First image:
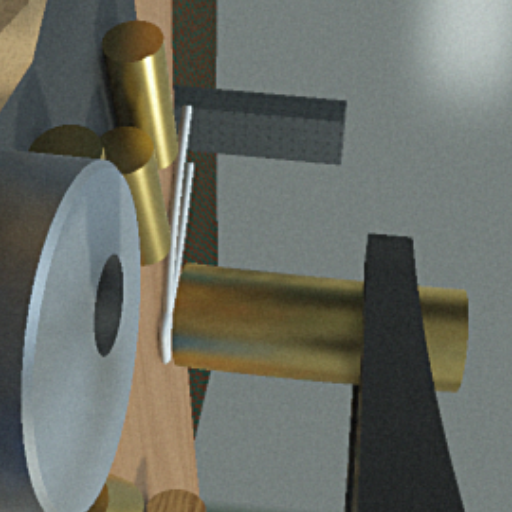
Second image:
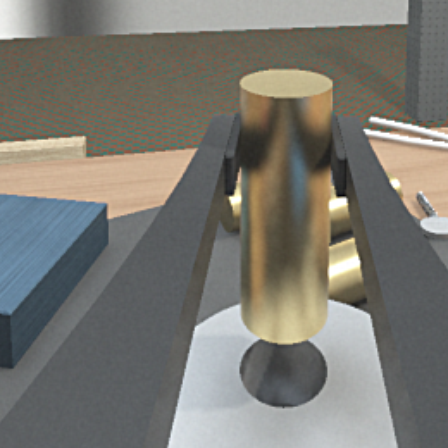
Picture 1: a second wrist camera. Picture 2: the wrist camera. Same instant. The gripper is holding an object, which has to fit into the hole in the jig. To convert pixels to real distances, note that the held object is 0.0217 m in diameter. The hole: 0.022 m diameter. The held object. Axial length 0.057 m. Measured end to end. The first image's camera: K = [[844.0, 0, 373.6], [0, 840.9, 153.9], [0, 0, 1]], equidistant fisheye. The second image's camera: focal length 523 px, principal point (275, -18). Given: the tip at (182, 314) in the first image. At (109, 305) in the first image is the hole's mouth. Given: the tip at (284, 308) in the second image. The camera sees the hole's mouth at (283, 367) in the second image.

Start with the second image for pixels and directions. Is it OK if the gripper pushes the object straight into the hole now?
Yes. It's lined up and straight, so push it straight in.
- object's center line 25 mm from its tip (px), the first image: (302, 327)
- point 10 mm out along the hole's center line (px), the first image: (155, 311)
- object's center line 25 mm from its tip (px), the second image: (285, 213)
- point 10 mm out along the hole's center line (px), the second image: (283, 330)
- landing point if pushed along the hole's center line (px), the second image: (283, 367)
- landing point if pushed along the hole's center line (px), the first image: (109, 305)
